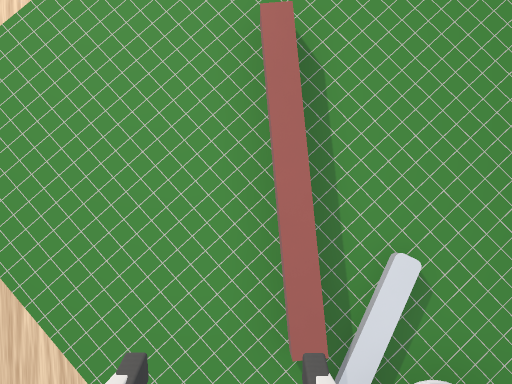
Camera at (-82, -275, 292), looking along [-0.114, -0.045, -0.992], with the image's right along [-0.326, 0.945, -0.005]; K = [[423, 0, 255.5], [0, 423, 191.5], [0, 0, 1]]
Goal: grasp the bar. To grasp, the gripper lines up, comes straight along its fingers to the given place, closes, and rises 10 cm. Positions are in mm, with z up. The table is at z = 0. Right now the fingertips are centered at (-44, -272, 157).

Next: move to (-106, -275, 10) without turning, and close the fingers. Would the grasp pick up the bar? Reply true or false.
false

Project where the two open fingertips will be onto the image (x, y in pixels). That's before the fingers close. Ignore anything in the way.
(233, 209) and (304, 209)

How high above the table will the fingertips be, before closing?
10 mm

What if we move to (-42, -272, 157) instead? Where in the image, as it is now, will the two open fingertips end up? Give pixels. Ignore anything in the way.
(146, 371) and (300, 372)
